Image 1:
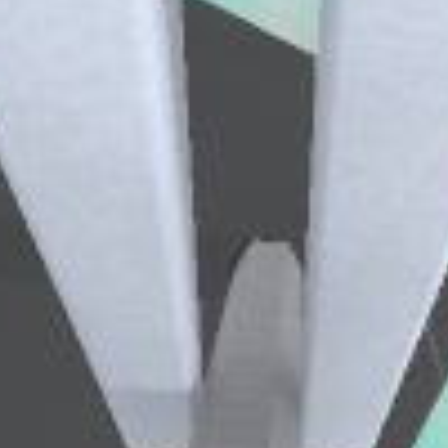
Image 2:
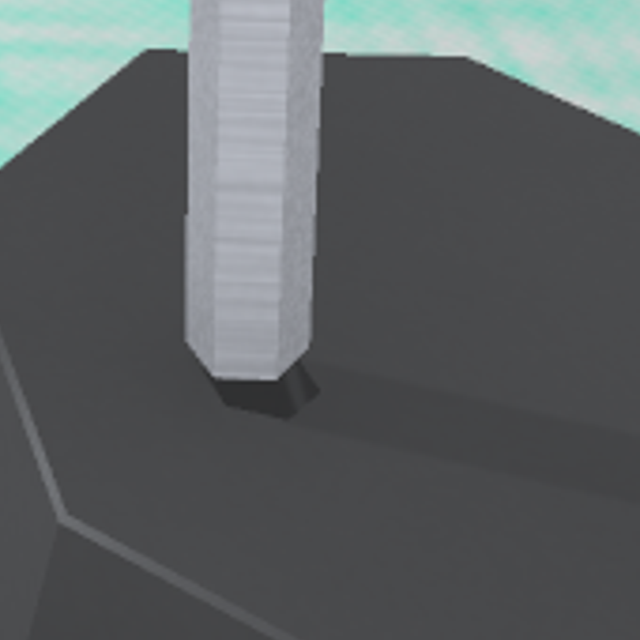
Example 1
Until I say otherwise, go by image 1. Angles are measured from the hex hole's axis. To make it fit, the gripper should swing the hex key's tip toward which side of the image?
Right

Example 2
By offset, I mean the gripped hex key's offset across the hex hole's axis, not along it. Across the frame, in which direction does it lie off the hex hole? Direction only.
right

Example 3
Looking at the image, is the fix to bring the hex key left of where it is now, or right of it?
The fix is to bring it left.

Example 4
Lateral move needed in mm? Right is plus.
-1.2 mm
